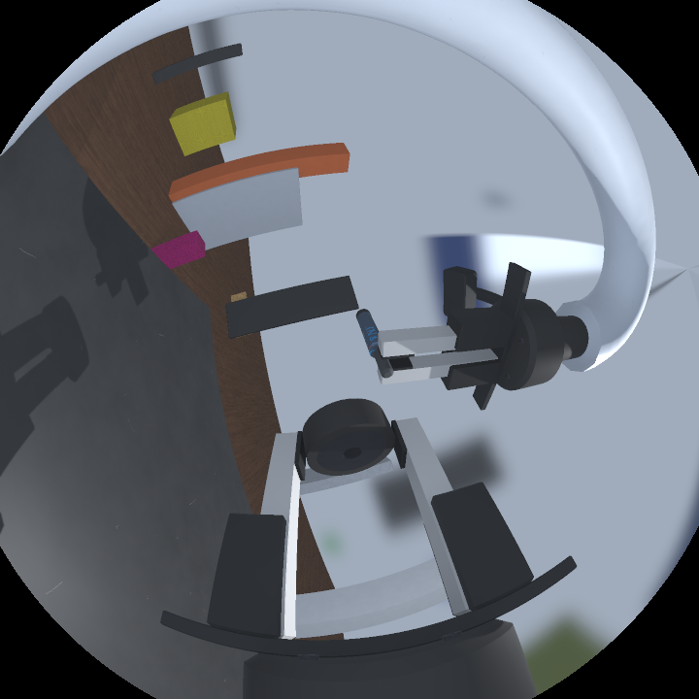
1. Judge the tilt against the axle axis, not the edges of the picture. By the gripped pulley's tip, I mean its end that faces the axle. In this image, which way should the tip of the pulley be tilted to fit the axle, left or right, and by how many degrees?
Right, 7 degrees
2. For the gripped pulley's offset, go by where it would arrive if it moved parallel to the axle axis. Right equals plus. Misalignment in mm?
-33 mm
